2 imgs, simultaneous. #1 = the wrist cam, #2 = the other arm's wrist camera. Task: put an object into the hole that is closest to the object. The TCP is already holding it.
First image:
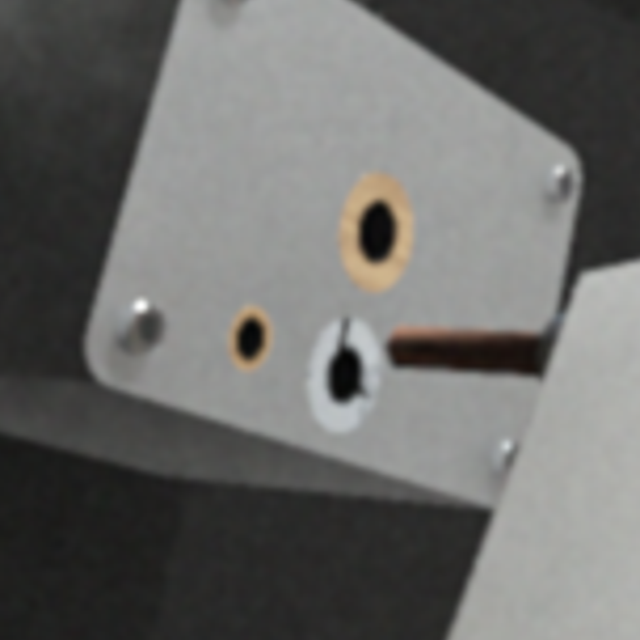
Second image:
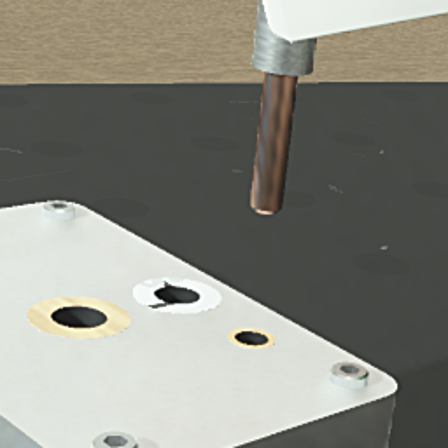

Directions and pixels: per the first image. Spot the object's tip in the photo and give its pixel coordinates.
(395, 346)
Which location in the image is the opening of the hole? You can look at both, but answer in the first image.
(250, 338)
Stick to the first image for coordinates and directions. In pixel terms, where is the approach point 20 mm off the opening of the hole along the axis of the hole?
(417, 348)
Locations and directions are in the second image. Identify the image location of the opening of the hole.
(251, 338)
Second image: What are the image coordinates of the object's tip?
(265, 210)
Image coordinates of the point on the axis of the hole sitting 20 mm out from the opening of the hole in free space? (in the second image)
(268, 190)
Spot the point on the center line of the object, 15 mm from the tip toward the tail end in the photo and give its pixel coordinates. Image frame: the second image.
(279, 92)
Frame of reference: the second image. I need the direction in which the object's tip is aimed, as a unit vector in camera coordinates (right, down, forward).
[-0.14, 0.92, 0.36]
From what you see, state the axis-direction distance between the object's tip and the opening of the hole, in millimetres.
17 mm
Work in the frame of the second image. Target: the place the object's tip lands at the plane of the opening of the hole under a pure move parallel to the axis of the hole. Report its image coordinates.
(250, 338)
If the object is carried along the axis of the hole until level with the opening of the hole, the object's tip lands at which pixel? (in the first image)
(251, 338)
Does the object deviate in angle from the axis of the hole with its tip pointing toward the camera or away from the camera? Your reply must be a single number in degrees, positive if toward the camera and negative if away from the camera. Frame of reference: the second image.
0
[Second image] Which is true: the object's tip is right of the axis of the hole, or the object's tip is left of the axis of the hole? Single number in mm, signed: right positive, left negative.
0
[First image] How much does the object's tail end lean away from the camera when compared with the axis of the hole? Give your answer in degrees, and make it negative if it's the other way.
0
